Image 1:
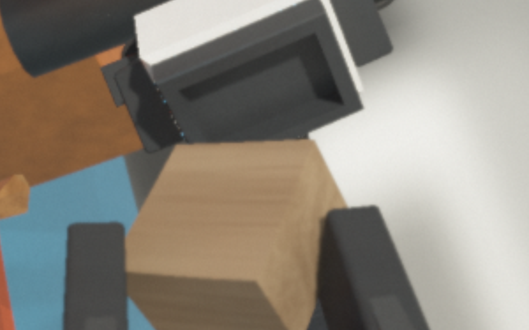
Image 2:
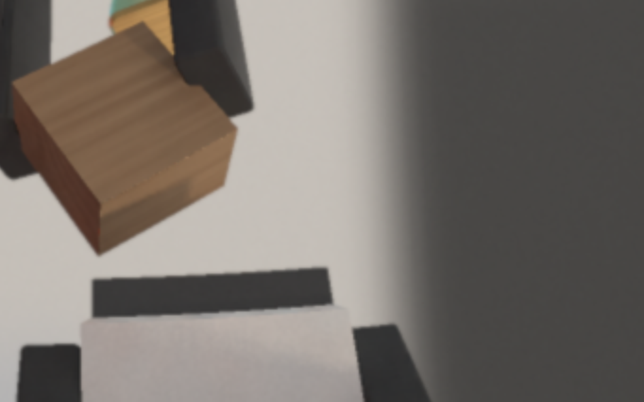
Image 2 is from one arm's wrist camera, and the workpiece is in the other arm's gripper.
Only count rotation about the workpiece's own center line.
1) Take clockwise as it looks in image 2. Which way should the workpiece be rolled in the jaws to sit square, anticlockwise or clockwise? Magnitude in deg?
29° anticlockwise
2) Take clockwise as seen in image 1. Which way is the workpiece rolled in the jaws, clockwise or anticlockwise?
Anticlockwise
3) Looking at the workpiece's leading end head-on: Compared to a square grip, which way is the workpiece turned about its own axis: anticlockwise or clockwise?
Clockwise
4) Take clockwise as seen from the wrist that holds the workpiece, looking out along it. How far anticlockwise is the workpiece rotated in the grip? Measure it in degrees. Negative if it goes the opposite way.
29
